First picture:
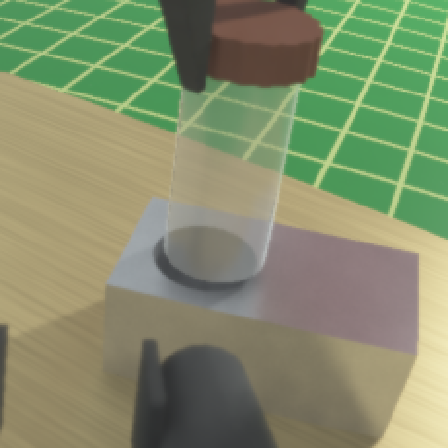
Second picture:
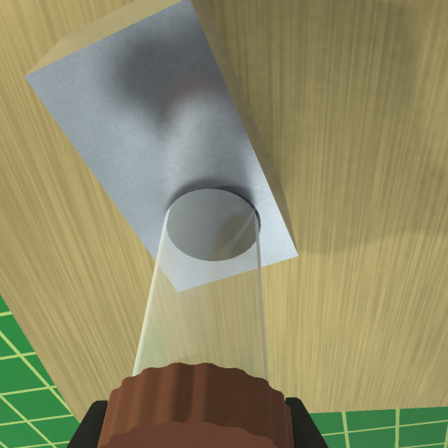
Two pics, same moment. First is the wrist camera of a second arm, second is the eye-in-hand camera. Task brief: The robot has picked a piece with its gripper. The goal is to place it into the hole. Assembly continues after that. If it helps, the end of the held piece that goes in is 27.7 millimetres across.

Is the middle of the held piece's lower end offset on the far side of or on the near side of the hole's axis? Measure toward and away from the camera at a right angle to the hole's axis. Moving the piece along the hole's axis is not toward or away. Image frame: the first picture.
Near side
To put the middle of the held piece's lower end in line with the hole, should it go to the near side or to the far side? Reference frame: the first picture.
Far side
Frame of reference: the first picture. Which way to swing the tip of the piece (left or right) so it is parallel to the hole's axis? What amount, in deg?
1° right
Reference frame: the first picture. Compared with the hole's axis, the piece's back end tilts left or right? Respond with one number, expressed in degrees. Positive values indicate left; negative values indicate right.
-1
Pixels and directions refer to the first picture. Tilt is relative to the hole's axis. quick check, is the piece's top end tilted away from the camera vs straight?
yes
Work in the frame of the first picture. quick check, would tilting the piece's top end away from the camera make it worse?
yes
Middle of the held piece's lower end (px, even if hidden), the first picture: (214, 253)
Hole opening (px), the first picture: (205, 256)
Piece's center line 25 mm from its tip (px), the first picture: (227, 174)
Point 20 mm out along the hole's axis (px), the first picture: (213, 196)
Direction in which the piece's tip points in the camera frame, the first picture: [-0.05, 0.84, 0.54]
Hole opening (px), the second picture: (213, 227)
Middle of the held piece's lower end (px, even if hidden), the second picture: (211, 225)
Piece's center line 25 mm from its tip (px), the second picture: (207, 288)
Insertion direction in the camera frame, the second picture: [0.00, -0.62, 0.79]
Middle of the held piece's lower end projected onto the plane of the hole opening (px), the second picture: (211, 221)
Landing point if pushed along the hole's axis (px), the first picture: (213, 259)
